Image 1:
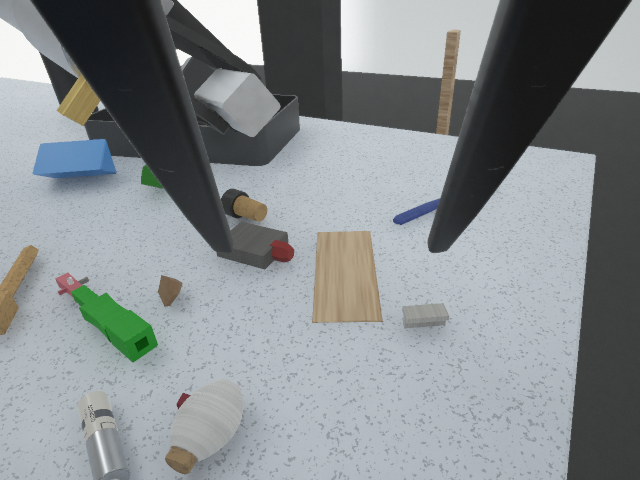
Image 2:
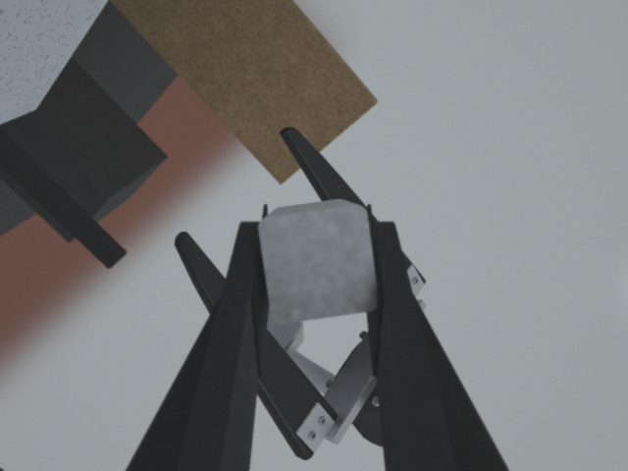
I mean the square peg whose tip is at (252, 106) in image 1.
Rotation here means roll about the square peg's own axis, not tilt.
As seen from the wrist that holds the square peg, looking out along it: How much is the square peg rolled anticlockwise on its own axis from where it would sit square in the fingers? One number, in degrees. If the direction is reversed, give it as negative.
7.7
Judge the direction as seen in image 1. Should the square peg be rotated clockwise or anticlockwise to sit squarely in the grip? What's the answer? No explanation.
anticlockwise
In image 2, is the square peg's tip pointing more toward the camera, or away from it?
away
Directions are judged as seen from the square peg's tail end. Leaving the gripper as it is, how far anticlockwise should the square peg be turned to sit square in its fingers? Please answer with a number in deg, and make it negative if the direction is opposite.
-7.7
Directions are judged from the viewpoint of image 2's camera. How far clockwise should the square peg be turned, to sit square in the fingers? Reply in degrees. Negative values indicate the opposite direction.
7.7
